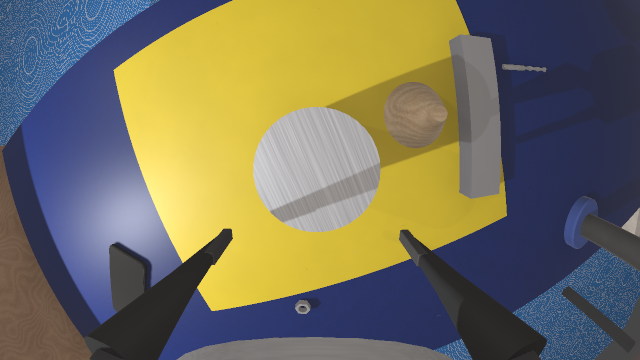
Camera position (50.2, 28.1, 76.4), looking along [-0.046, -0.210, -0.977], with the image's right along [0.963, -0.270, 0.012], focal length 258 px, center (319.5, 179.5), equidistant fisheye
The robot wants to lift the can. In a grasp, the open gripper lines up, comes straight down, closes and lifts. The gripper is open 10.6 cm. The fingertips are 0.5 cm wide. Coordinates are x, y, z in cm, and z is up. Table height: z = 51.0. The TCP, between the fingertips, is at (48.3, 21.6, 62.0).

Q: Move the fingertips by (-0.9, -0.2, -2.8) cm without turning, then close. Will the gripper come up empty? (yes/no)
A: yes
